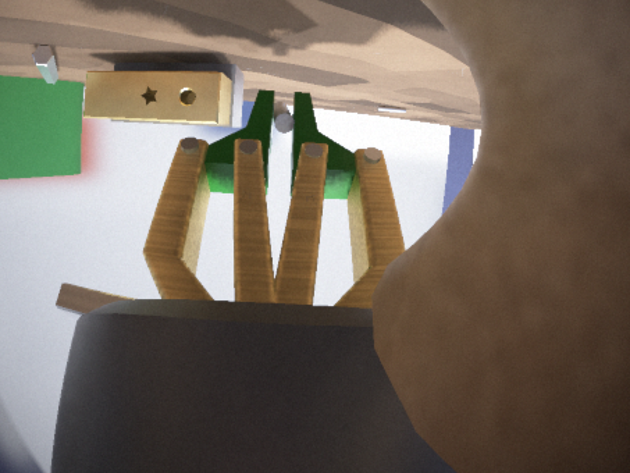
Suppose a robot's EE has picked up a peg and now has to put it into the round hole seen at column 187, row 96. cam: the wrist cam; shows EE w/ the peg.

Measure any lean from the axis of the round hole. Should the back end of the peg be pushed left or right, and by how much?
Left, 3°
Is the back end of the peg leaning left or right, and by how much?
Right, 3°
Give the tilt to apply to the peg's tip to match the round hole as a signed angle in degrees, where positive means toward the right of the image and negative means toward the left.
+3°
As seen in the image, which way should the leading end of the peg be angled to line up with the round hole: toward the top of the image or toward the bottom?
bottom
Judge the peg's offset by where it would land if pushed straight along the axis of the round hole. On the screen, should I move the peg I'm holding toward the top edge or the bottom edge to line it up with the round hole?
top
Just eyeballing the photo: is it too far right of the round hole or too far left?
It's too far right.
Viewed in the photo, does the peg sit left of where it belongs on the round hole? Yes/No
No
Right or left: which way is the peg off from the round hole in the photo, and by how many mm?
Right, 36 mm
